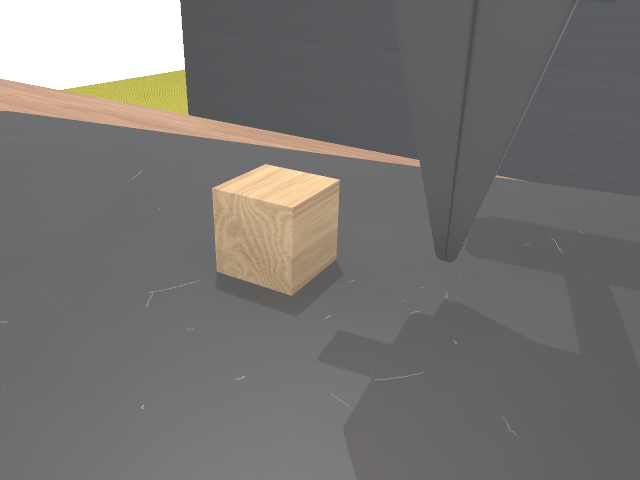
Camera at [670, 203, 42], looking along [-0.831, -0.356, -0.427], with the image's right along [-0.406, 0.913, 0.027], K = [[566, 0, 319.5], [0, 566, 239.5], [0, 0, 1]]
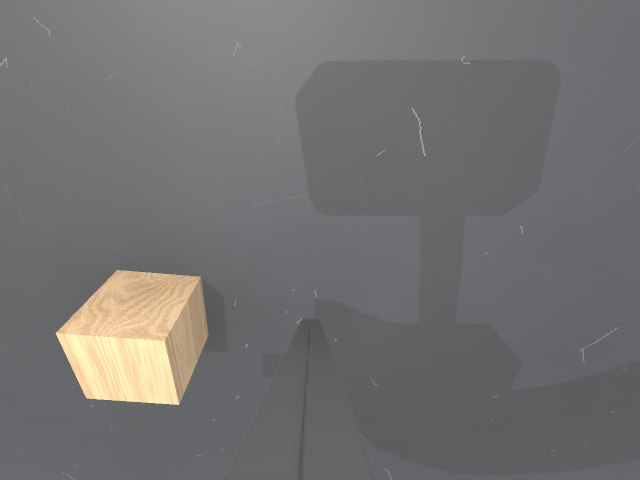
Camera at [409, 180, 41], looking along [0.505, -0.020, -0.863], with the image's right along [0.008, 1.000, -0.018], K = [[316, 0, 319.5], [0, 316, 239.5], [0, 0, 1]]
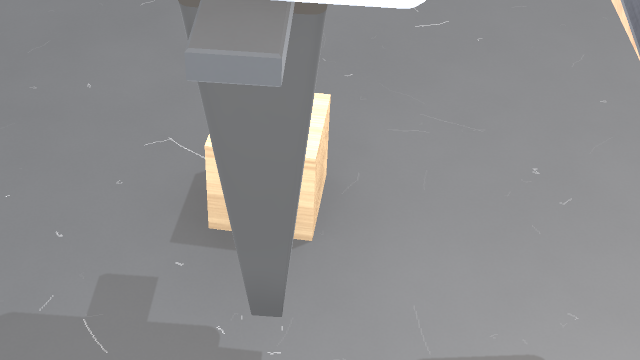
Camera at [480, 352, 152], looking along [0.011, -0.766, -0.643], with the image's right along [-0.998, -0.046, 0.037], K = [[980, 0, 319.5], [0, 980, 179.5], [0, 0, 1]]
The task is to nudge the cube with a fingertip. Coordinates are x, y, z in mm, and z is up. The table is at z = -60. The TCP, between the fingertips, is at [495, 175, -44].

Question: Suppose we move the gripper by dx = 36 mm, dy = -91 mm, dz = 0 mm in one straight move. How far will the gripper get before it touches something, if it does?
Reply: About 43 mm
